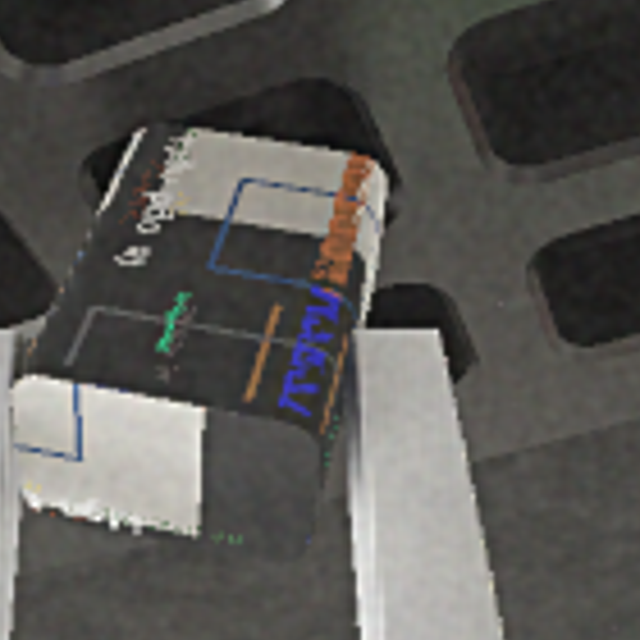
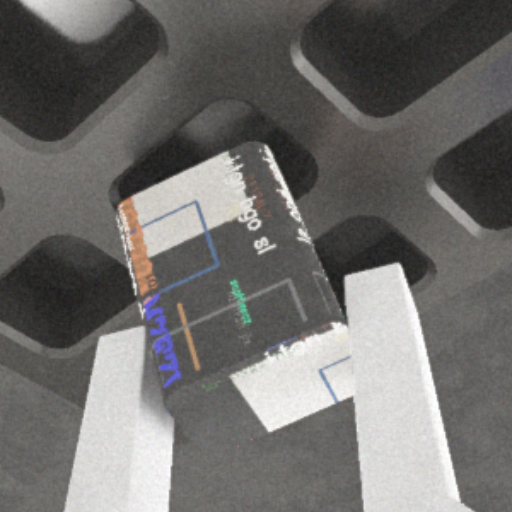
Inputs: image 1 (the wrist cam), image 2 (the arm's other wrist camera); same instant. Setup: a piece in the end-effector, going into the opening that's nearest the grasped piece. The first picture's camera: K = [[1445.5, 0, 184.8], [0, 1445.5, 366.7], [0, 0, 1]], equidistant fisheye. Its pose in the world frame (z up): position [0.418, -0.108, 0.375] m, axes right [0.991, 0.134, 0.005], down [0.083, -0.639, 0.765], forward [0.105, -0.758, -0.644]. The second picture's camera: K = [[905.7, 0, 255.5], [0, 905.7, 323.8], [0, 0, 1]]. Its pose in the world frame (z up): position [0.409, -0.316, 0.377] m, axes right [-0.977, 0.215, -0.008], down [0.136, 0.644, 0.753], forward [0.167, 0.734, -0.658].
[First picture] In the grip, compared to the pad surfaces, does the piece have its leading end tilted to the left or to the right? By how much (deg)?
14° right

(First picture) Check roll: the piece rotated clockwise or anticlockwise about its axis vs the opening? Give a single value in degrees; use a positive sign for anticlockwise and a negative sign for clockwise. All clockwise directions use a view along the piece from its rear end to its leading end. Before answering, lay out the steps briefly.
Across its leading end, its midline runs from (133, 189) to (381, 230)
Matched to the opening, that would run from (144, 230) to (375, 187)
So it's rolled about 24° clockwise
=> -24

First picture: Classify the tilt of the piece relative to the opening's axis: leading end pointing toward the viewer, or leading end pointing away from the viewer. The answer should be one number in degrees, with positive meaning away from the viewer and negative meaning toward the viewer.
7

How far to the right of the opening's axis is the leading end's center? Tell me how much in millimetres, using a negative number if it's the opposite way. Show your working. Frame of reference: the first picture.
Leading end at (256, 209), opening at (242, 190)
Gap along the axis ≈ 4.3 mm
Pushed straight in, it lands at (254, 183)
Its miss has a component of 12.1 px to the right
Scale that way ≈ 8.85 px/mm
Offset = 12.1 / 8.85 = 1.4 mm
=> 1.4
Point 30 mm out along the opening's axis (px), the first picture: (252, 396)
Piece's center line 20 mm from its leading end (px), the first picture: (214, 326)
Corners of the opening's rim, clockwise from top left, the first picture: (75, 164), (339, 76), (403, 215), (158, 290)
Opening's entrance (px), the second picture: (212, 185)
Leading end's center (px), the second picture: (206, 208)
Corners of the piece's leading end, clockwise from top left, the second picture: (108, 207), (262, 134), (297, 209), (156, 274)
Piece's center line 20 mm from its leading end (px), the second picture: (235, 291)
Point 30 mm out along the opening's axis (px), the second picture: (204, 313)
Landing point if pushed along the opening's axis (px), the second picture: (207, 191)
